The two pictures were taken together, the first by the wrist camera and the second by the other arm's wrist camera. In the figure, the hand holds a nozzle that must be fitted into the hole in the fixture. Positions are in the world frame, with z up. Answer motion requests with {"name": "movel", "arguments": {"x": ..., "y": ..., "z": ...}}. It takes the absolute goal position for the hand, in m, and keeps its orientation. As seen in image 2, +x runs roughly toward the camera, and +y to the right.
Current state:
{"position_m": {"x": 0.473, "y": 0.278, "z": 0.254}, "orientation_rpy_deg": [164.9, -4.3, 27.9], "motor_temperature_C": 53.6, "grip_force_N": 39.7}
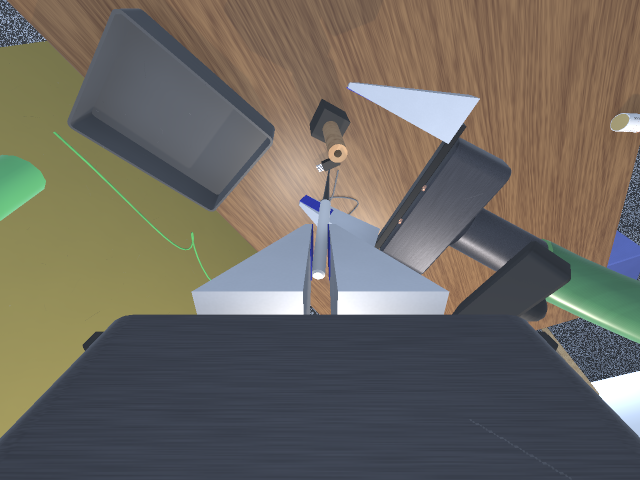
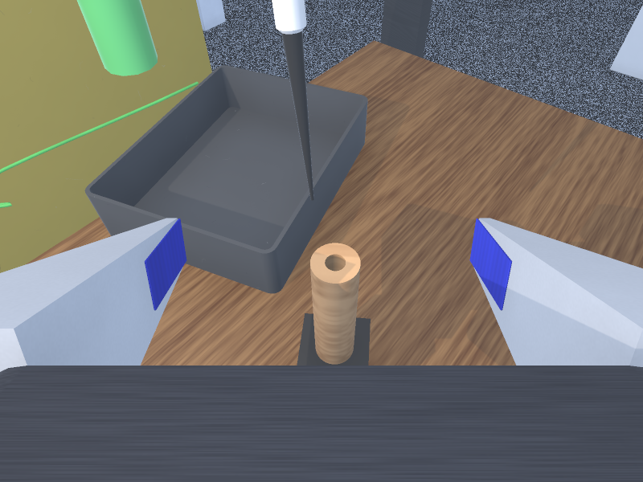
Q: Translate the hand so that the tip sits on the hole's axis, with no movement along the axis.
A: {"name": "movel", "arguments": {"x": 0.480, "y": 0.286, "z": 0.254}}
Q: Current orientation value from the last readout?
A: [164.9, -4.3, 27.9]
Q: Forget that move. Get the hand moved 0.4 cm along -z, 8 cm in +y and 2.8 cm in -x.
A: {"name": "movel", "arguments": {"x": 0.445, "y": 0.358, "z": 0.250}}
